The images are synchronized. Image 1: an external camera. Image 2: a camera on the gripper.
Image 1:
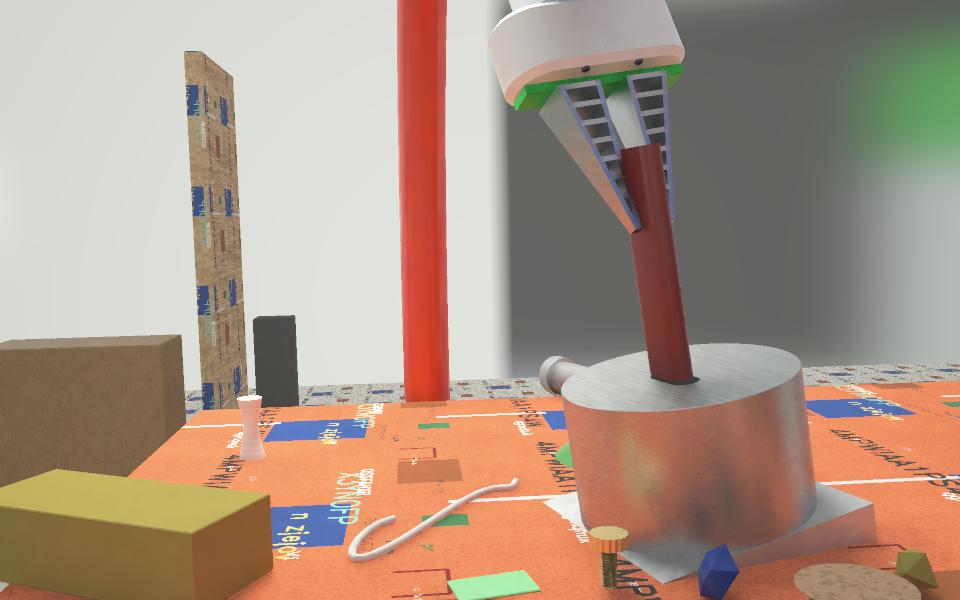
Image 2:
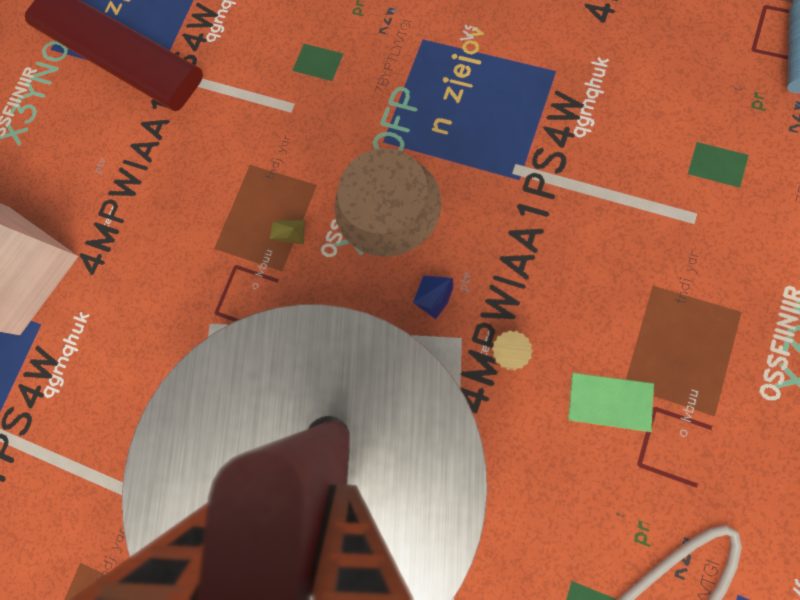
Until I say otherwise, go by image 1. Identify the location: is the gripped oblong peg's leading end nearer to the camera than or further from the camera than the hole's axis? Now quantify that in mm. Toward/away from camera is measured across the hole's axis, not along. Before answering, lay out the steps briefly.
Tip at (671, 375), hole at (674, 378)
Gap along the axis ≈ 2.1 mm
Pushed straight in, it lands at (672, 378)
Its miss has a component of 0.5 px nearer to the camera
Scale that way ≈ 0.47 px/mm
Offset = 0.5 / 0.47 = 1.1 mm
So: 1.1 mm nearer
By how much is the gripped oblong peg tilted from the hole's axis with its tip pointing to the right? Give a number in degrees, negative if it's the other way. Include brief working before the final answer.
Tip at (671, 375)
50 mm back along its center line: (658, 288)
If it were straight, that would be at (659, 288)
The difference has a component of 0.5 px to the left
At about 1.84 px/mm, that's 0.5 / 1.84 = 0.3 mm
Its tail end leans asin(0.3 / 50) = 0° that way
So: 0
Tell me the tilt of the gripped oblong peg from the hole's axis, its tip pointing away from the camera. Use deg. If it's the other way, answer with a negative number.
0
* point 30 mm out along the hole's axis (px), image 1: (667, 326)
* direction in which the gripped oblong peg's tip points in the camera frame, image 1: [0.17, 0.98, 0.14]
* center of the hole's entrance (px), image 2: (325, 464)
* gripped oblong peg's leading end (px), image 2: (330, 465)
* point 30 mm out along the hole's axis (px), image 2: (317, 474)
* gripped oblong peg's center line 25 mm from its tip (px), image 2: (323, 473)
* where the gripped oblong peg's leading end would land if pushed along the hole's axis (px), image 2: (330, 464)
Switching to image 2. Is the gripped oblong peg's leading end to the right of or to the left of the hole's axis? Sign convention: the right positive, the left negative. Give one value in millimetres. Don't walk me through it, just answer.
1.8
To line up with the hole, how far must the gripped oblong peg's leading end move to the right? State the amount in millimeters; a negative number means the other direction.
-1.8
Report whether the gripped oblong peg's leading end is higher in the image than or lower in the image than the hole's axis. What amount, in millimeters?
0.0 mm
